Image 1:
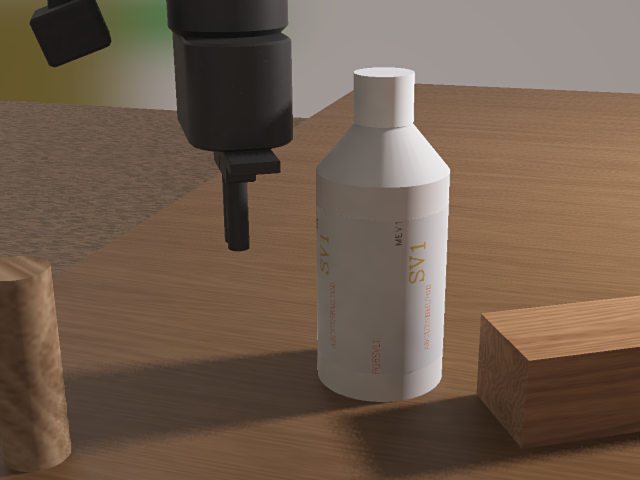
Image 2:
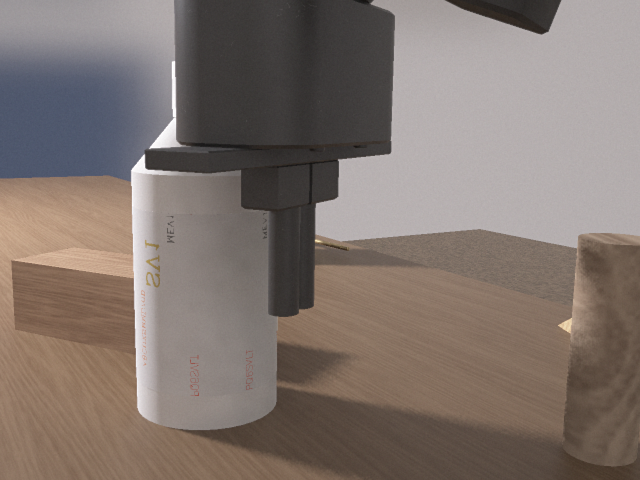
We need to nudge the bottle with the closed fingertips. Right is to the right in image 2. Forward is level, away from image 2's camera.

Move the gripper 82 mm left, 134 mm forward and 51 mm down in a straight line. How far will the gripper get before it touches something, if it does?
About 22 mm
